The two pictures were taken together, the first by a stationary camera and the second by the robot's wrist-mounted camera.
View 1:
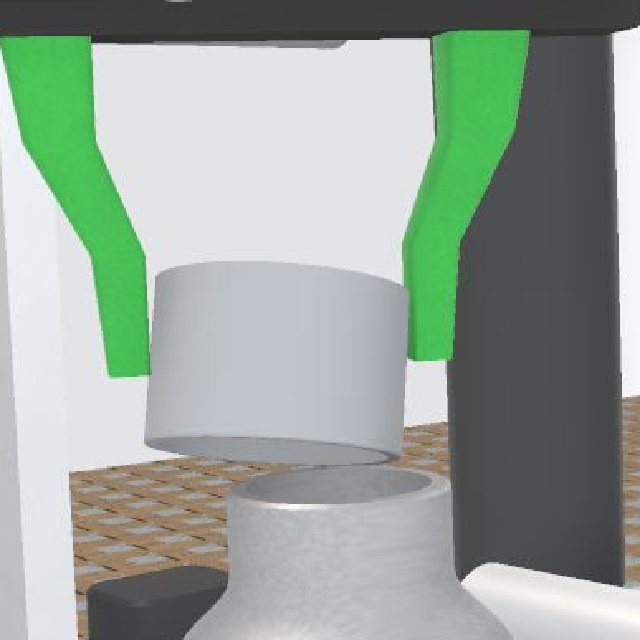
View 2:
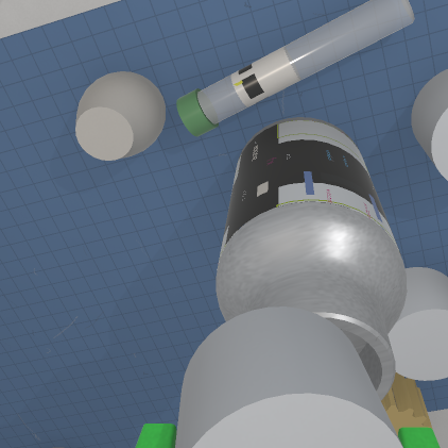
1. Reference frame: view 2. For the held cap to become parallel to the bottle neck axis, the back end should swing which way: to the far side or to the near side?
far side

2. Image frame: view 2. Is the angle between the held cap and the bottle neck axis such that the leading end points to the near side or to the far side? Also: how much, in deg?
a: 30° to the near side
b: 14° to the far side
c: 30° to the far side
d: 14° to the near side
b

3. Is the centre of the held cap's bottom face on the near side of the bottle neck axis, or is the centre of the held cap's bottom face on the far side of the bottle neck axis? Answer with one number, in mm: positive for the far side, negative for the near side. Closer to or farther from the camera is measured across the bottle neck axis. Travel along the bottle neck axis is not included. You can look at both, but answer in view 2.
-1.7
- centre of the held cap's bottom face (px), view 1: (273, 451)
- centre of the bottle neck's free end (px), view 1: (338, 484)
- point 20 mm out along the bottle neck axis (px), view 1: (334, 371)
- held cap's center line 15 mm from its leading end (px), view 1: (278, 367)
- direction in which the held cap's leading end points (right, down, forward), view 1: [-0.05, 0.99, -0.15]
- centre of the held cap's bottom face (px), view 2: (274, 392)
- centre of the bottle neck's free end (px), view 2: (318, 374)
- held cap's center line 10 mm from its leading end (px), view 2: (279, 423)
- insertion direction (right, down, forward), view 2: [0.04, -0.38, 0.93]
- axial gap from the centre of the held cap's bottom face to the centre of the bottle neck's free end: 6.3 mm
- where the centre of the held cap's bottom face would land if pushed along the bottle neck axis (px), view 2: (274, 370)
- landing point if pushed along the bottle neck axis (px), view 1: (274, 487)

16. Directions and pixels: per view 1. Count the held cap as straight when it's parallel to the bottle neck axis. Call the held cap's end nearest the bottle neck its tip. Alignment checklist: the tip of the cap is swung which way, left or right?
left

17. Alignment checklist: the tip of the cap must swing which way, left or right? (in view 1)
right
